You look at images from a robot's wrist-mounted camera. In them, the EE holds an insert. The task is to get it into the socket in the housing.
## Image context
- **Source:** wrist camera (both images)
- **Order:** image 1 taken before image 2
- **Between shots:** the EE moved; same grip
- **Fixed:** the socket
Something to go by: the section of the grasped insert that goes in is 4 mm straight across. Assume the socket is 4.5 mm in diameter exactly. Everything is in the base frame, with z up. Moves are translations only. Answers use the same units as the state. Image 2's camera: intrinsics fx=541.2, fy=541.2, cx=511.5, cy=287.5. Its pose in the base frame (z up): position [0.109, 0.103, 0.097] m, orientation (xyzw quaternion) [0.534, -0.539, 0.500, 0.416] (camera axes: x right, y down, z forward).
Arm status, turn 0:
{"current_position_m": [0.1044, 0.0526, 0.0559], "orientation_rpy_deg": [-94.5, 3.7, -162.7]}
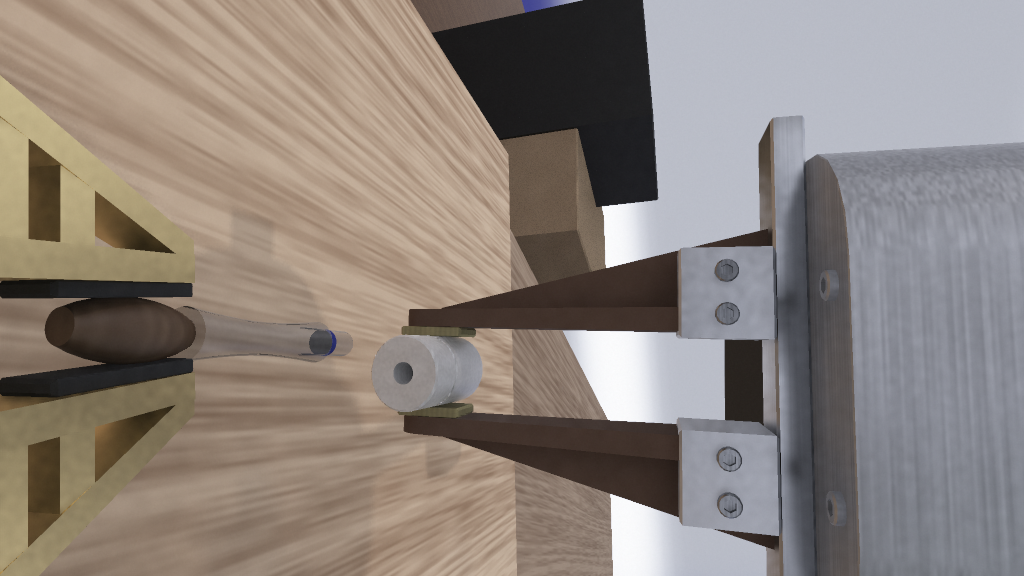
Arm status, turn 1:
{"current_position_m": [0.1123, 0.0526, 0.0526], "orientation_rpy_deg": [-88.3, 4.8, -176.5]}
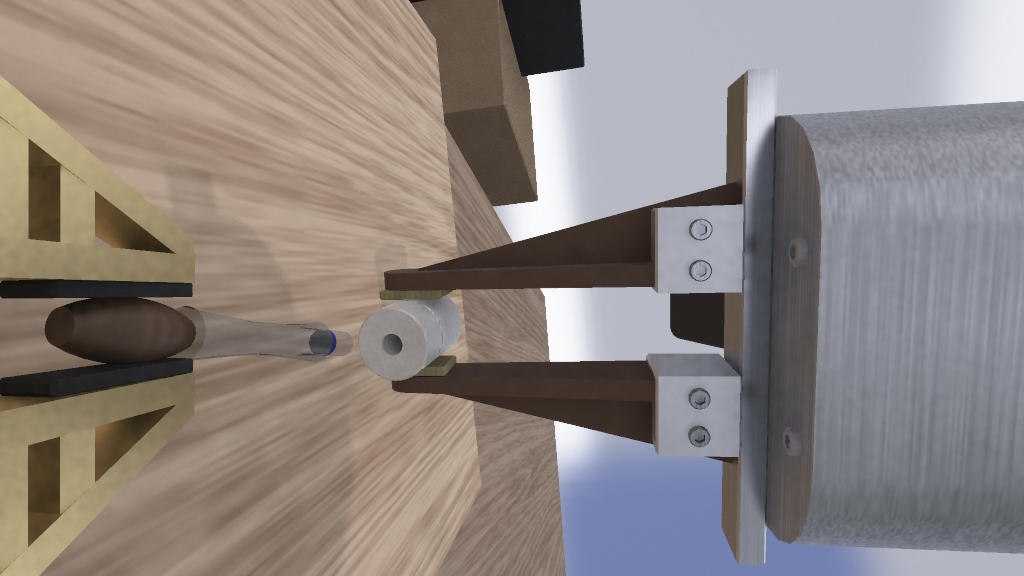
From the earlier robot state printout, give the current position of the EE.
[0.1123, 0.0526, 0.0526]
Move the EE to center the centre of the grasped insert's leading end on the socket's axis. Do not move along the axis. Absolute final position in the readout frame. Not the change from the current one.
[0.1068, 0.0513, 0.0499]
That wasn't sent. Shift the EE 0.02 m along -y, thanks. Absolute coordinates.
[0.1123, 0.0326, 0.0526]
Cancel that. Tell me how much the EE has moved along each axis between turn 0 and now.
[0.0079, 0.0000, -0.0033]
